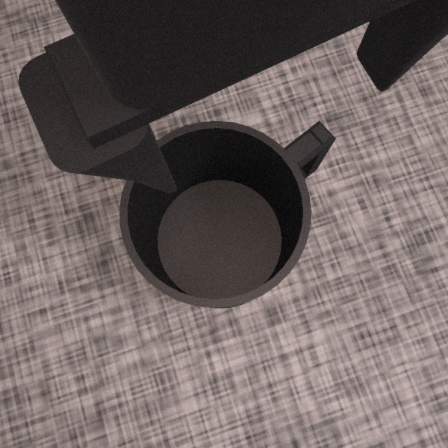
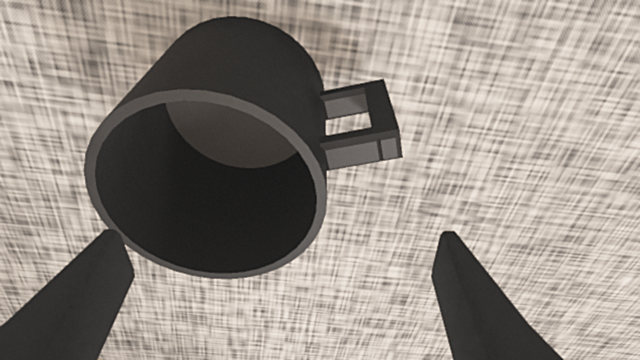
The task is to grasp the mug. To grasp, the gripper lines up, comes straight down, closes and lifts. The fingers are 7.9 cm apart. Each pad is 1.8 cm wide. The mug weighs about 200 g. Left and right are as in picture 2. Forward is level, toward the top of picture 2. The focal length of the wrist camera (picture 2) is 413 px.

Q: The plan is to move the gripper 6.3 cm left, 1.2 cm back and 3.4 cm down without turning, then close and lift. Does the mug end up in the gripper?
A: No

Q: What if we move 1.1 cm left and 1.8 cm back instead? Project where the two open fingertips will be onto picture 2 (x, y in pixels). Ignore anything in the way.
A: [107, 296] and [387, 297]
